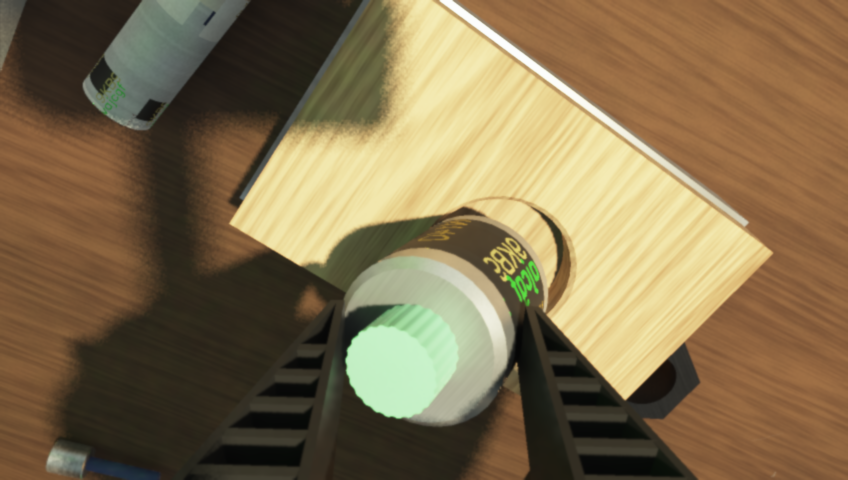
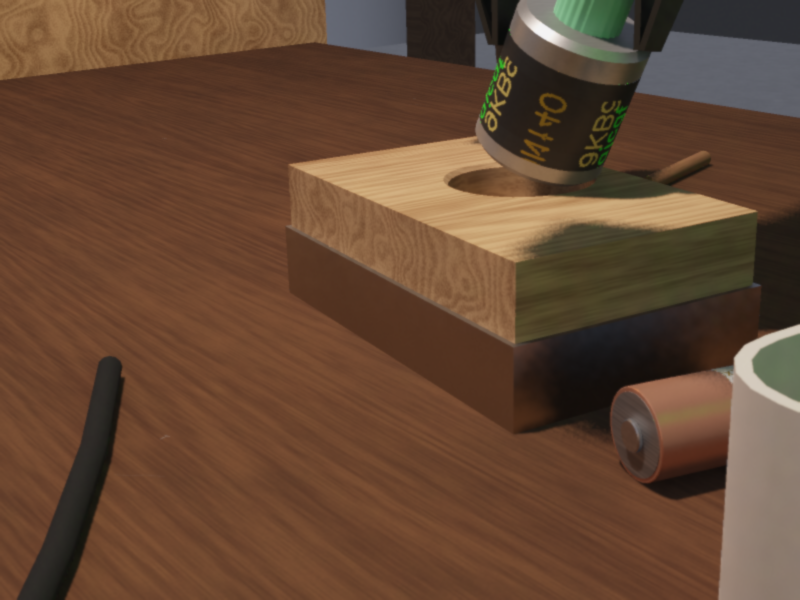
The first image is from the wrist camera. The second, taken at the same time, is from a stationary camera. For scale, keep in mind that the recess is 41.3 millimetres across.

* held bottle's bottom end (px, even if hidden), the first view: [477, 284]
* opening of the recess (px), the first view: [494, 272]
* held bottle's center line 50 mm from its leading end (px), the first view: [397, 365]
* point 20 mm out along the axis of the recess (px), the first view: [503, 310]
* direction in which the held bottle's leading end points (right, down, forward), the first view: [0.38, -0.25, 0.89]
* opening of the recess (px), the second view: [519, 178]
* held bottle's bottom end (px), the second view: [536, 152]
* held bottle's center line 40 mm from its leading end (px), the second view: [585, 25]
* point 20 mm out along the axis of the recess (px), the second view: [519, 108]
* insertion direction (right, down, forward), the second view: [0.03, 0.94, 0.33]
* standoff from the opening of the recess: 7.9 mm
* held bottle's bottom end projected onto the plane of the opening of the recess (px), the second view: [536, 179]
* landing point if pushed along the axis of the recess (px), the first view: [474, 270]

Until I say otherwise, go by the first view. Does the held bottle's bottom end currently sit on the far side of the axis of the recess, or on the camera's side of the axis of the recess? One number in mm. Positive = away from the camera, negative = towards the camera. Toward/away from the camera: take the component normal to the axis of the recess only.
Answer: -1.7

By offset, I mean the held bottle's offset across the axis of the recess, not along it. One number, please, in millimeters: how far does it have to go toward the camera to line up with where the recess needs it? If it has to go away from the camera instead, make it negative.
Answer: -1.7 mm

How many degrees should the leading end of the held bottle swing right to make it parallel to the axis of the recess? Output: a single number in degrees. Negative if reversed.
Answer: -20.3

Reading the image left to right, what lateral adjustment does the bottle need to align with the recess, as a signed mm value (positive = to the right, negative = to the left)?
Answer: +5.1 mm

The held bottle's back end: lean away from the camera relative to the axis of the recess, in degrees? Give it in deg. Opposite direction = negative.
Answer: -13.3

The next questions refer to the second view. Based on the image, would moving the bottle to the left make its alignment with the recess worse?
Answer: No

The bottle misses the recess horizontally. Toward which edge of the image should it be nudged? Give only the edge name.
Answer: left
